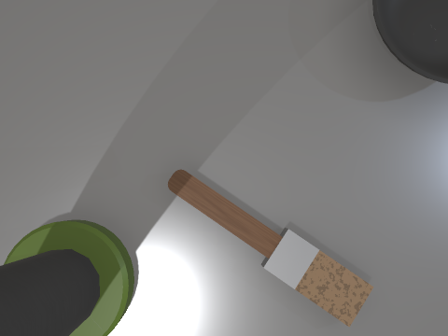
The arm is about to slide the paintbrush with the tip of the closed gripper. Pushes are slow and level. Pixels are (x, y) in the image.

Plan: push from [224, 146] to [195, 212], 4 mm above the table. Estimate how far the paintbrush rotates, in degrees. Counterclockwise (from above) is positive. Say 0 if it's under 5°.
19
